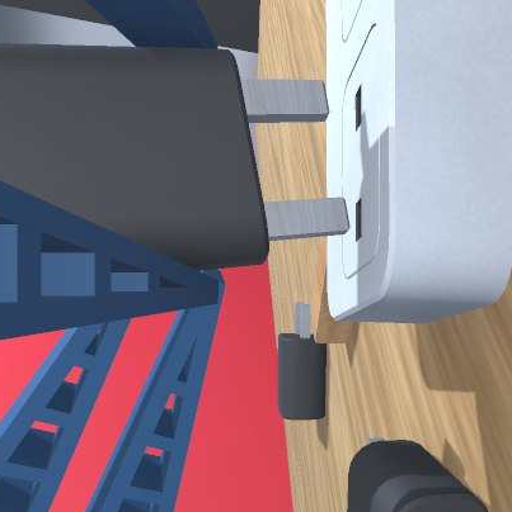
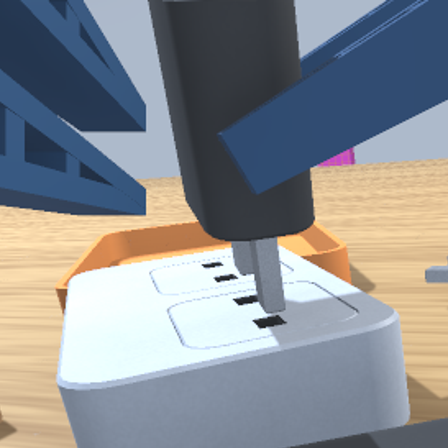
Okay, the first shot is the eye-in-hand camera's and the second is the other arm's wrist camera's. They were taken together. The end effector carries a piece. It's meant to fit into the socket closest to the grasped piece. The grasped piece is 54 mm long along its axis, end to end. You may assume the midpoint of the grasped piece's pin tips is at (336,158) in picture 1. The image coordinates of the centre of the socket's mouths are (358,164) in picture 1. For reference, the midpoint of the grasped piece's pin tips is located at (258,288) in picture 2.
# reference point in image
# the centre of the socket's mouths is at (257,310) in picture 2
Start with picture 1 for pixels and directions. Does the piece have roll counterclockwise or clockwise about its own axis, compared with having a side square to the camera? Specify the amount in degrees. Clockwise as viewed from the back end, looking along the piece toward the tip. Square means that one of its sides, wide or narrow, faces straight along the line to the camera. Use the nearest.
counterclockwise, 18°
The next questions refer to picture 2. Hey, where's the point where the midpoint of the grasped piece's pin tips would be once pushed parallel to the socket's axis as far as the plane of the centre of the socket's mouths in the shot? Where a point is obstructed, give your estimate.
(262,309)
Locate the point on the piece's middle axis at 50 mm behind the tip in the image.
(219,17)
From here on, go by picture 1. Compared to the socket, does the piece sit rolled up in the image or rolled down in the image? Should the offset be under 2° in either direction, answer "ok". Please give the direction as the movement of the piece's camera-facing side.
ok
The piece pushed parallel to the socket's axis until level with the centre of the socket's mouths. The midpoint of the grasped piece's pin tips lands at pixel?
(359,162)
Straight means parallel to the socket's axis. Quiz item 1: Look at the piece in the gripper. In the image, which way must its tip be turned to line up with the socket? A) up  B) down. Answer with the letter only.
B
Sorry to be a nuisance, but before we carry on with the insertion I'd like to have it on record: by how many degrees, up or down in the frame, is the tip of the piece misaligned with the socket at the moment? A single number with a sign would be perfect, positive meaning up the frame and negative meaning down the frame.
+9°
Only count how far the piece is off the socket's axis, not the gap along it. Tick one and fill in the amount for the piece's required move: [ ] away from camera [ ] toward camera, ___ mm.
Away from camera, 1.0 mm
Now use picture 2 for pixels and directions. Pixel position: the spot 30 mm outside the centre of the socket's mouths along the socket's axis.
(229,161)
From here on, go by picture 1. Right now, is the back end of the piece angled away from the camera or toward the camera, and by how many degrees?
Toward the camera, 4 degrees
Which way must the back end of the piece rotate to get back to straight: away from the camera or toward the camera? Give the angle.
Away from the camera, 4°
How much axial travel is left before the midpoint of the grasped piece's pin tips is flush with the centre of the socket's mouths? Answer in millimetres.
4.6 mm
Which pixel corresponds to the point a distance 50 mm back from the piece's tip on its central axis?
(30,171)
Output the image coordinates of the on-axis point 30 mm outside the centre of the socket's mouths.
(191,142)
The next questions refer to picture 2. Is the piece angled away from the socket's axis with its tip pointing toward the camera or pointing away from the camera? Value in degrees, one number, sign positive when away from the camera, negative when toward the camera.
10
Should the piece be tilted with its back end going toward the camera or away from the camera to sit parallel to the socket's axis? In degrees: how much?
away, 10°
